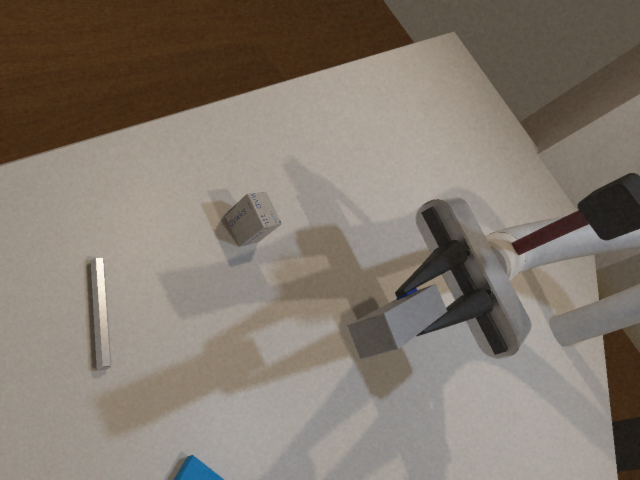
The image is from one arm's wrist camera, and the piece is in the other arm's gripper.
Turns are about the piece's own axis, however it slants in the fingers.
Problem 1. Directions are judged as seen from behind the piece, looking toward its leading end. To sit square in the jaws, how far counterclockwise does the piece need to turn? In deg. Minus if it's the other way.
-5
